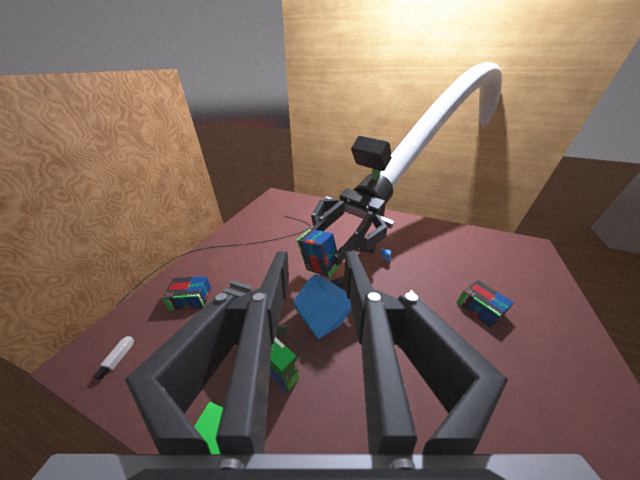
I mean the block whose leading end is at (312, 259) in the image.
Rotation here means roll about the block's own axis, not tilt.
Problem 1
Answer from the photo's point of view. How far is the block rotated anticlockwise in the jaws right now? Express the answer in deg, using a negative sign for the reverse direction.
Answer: 15.8
